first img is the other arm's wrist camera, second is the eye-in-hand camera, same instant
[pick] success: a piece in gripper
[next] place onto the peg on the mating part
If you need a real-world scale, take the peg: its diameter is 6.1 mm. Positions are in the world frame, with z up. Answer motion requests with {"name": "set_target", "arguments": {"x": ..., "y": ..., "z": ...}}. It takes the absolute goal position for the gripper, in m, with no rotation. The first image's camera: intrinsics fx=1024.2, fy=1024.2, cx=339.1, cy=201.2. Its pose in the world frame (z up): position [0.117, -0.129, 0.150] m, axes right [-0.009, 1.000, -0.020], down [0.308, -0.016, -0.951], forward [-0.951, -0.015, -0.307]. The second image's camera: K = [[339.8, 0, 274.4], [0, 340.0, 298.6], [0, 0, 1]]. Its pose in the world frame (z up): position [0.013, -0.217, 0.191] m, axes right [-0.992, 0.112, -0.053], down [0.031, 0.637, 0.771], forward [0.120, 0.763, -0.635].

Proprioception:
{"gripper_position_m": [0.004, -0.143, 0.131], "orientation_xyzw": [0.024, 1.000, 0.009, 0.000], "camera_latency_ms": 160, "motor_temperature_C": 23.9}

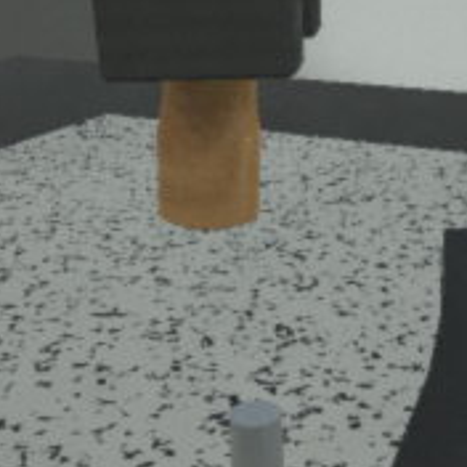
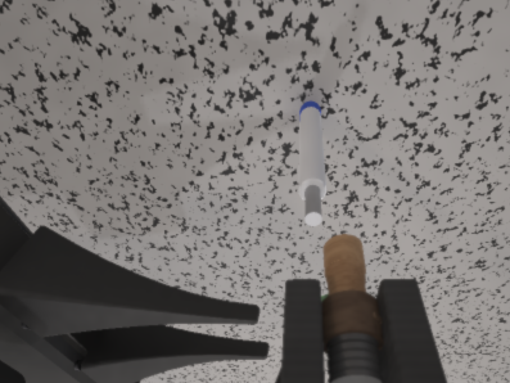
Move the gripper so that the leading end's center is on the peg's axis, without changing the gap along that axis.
{"name": "set_target", "arguments": {"x": 0.013, "y": -0.138, "z": 0.131}}
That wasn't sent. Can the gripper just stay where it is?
{"name": "set_target", "arguments": {"x": 0.004, "y": -0.143, "z": 0.131}}
